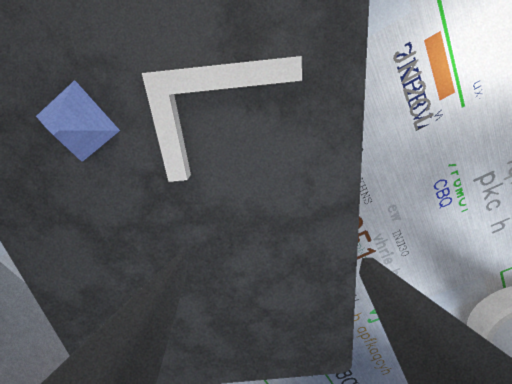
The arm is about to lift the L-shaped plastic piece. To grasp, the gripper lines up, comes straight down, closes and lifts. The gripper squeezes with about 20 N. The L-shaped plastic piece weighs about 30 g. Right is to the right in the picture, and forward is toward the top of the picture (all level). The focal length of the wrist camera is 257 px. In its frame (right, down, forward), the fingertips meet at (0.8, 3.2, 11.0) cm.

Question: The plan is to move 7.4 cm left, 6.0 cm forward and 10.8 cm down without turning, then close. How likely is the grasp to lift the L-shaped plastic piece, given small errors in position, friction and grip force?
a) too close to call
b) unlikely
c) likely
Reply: c

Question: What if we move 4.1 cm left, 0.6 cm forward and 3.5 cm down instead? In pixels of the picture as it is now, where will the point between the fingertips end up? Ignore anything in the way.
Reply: (194, 214)

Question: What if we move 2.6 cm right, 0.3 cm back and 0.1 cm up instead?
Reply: (333, 272)

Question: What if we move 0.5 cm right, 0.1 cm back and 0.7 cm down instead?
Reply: (282, 257)

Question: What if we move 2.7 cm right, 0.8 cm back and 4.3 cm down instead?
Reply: (312, 228)

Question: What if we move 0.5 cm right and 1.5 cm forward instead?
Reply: (286, 234)

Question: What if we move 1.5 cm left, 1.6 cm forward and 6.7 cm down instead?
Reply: (243, 177)

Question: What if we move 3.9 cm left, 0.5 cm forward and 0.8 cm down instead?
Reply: (185, 245)

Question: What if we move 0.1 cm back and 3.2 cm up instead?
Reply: (281, 334)
